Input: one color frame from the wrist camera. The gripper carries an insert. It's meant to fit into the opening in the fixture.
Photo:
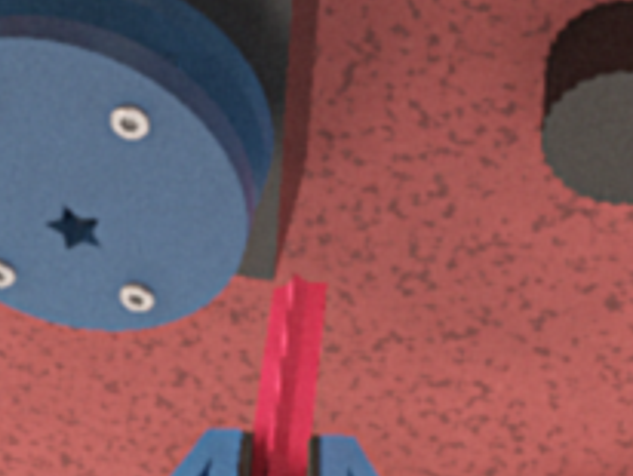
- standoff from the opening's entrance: 7 mm
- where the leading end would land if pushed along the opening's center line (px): (310, 260)
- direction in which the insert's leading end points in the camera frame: [0.10, -0.74, 0.67]
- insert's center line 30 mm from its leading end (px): (280, 465)
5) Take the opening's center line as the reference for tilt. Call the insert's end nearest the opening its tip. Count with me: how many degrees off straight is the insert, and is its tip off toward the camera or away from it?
4 degrees, toward the camera.
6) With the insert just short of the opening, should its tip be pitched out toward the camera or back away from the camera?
Back away from the camera
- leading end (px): (302, 290)
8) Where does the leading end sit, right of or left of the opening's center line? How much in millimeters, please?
right, 35 mm
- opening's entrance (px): (75, 229)
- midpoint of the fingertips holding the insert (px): (279, 452)
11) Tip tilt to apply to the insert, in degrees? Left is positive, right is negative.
-6°
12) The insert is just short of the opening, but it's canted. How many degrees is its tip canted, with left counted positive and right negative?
+6°
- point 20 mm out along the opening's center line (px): (32, 321)
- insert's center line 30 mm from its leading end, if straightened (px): (262, 451)
